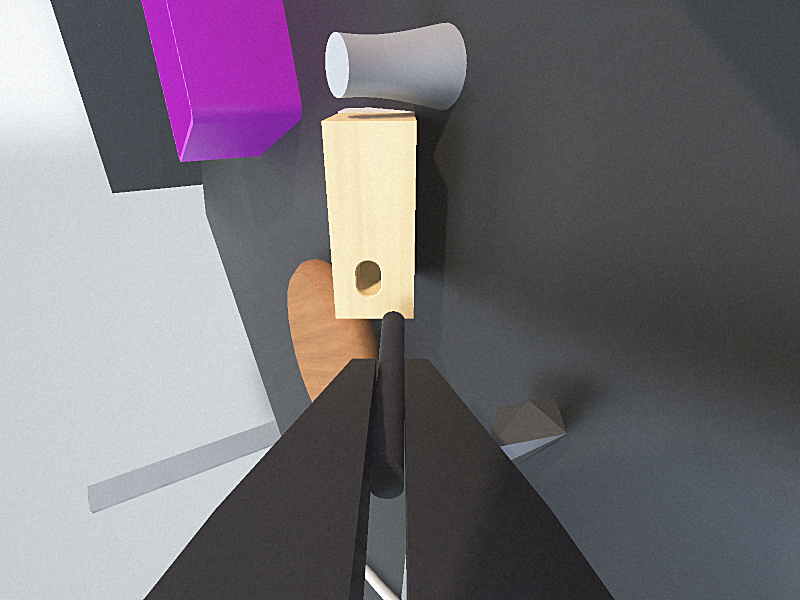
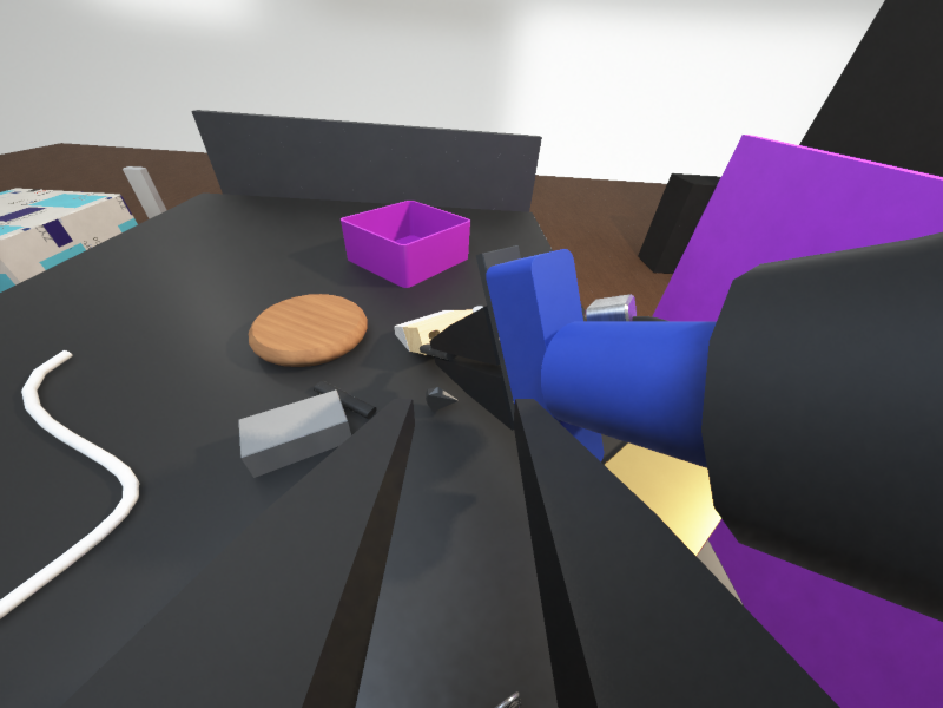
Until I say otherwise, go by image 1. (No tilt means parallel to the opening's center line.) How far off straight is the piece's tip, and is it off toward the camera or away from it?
3°, toward the camera
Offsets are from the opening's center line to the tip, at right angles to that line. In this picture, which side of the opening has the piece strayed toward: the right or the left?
It has strayed toward the right.
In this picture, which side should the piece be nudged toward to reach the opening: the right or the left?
It should be nudged toward the left.
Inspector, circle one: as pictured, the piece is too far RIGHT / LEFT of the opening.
Right
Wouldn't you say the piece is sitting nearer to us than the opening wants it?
No
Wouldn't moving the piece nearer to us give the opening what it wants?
Yes
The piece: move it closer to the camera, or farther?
Closer
